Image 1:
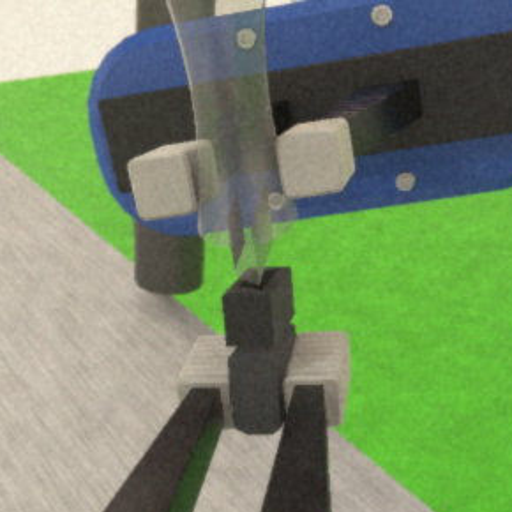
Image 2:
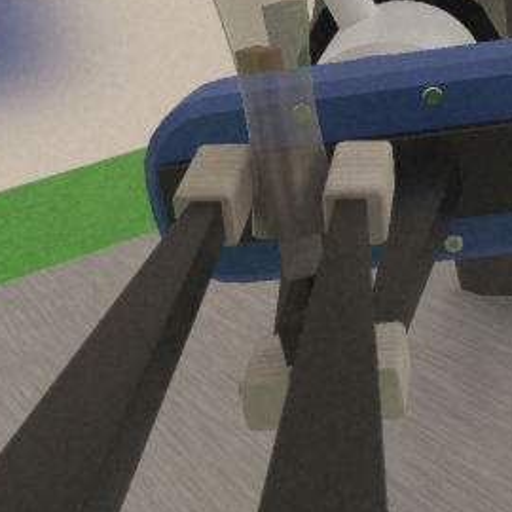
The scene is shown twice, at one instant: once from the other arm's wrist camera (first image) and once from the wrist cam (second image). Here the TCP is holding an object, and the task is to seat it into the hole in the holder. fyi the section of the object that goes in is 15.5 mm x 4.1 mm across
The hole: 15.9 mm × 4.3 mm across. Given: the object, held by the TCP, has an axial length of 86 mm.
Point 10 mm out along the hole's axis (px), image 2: [296, 234]
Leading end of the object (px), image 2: [307, 268]
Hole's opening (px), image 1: [258, 279]
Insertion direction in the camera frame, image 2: [0.16, 0.86, 0.48]
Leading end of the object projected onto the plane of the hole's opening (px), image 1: [255, 281]
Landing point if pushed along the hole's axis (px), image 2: [310, 282]
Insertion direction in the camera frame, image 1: [0.05, 0.94, 0.35]

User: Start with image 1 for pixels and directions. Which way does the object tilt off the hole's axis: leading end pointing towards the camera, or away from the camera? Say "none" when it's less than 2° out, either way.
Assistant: Away
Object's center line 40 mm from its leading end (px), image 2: [265, 22]
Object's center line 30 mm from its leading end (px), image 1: [227, 73]
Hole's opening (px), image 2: [308, 287]

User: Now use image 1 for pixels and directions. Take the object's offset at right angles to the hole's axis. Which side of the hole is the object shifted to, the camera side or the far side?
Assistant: The camera side, 1.7 mm.

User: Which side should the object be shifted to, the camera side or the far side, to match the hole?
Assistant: The far side, 1.7 mm.

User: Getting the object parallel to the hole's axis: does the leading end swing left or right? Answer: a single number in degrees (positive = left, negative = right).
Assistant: 3

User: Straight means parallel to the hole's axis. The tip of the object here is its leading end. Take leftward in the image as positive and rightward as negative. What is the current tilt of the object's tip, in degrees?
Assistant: -3°
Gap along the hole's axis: 2.6 mm
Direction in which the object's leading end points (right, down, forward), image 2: [0.14, 0.96, 0.25]
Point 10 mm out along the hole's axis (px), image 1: [252, 216]
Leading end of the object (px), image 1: [254, 265]
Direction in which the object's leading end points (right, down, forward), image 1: [0.07, 0.82, 0.57]

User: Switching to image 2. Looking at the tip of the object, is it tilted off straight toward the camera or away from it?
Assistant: Toward

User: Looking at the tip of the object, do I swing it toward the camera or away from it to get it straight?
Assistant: Away
